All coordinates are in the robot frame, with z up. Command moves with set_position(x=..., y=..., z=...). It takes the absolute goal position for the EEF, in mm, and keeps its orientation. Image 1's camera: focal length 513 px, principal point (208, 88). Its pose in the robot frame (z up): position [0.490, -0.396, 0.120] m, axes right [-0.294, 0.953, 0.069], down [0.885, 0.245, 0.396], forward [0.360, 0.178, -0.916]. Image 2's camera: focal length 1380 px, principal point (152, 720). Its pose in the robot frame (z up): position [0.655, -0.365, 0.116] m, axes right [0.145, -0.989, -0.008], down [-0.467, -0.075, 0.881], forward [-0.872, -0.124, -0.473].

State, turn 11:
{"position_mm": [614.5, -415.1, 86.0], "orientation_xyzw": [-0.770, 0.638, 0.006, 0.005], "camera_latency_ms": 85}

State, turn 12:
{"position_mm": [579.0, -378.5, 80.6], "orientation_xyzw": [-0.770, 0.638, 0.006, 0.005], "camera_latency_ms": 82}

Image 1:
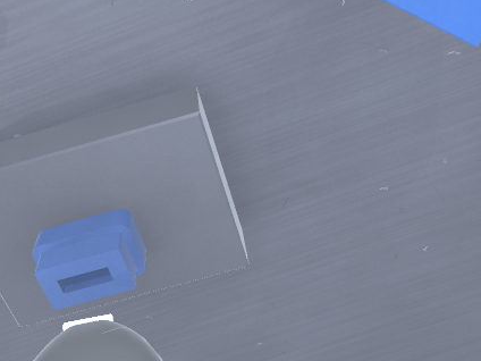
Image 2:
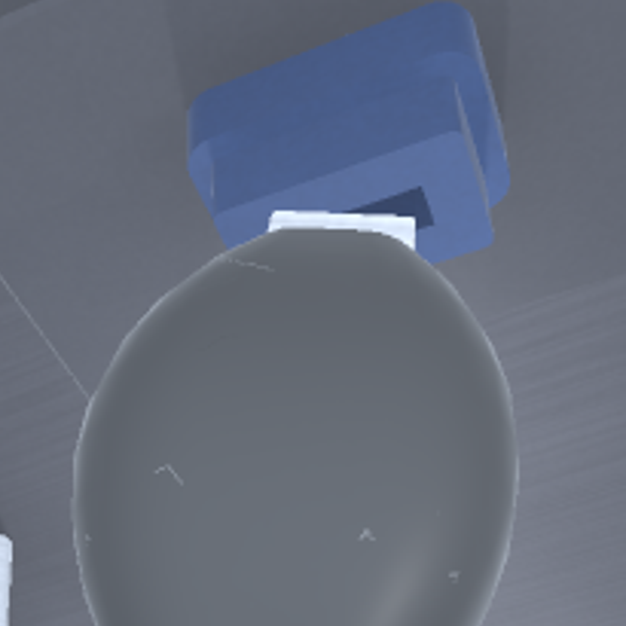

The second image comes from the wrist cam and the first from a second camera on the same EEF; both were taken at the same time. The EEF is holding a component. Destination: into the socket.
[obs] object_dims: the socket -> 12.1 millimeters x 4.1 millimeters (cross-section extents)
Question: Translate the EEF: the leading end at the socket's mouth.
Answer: set_position(x=573.3, y=-381.3, z=74.3)

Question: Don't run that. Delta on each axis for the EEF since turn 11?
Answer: [-35.5, 36.6, -5.4]
